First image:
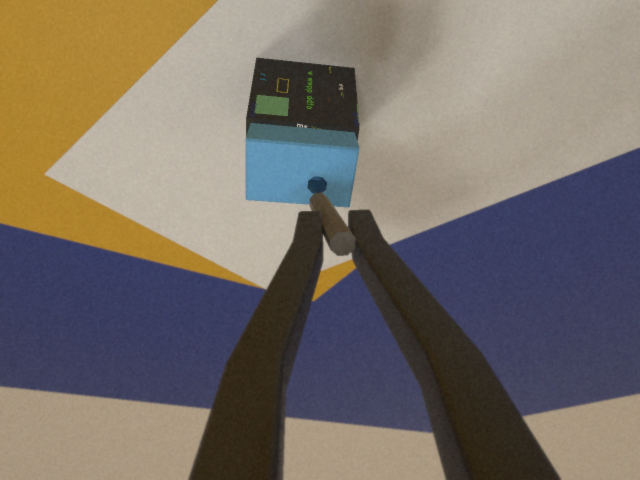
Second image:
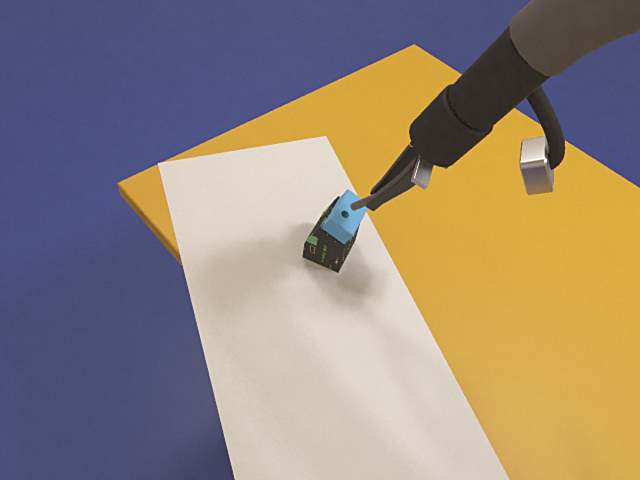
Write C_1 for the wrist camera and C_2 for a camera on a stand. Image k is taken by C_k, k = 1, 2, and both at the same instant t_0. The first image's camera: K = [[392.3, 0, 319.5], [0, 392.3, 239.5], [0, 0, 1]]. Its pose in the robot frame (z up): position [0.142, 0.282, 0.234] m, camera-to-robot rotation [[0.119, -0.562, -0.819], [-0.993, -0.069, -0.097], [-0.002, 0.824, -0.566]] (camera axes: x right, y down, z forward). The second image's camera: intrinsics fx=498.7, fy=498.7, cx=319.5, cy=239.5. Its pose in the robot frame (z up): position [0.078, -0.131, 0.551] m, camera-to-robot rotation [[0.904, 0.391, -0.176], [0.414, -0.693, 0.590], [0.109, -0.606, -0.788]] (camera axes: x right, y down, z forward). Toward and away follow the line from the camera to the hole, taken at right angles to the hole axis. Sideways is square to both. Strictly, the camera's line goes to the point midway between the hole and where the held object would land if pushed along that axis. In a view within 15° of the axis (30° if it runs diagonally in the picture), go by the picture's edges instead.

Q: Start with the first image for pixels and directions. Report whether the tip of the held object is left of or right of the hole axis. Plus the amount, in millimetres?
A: 0 mm
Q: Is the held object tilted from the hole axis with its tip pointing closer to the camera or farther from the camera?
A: Farther
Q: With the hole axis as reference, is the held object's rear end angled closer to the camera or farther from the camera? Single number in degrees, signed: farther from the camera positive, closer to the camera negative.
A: -13
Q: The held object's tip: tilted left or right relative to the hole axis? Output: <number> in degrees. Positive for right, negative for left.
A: -8
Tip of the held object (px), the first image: [318, 202]
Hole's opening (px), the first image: [317, 185]
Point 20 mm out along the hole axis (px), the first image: [318, 203]
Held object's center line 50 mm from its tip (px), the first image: [338, 236]
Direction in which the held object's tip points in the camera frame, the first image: [-0.15, -0.35, 0.92]
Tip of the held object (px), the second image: [353, 206]
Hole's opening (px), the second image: [345, 214]
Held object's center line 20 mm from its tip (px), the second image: [364, 202]
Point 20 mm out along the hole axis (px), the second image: [352, 206]
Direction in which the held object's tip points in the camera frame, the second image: [-0.57, 0.21, 0.79]
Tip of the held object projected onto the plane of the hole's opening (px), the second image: [345, 214]
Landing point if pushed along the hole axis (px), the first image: [317, 184]
